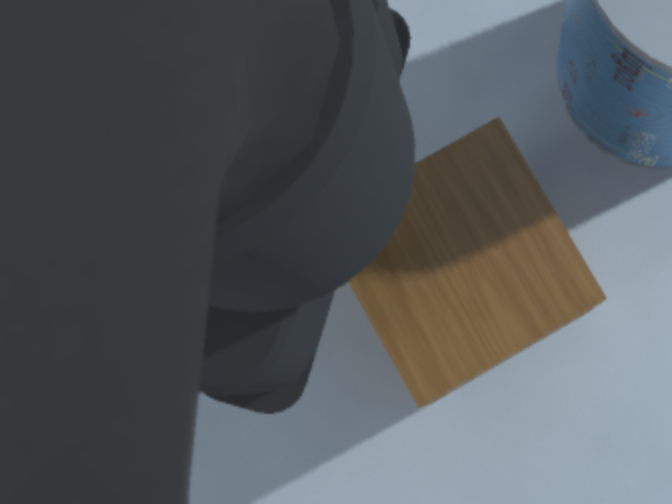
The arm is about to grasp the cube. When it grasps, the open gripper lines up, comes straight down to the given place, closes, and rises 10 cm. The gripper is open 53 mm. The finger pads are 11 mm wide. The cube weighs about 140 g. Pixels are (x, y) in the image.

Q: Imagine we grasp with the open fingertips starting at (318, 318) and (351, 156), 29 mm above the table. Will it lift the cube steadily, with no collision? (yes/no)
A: no
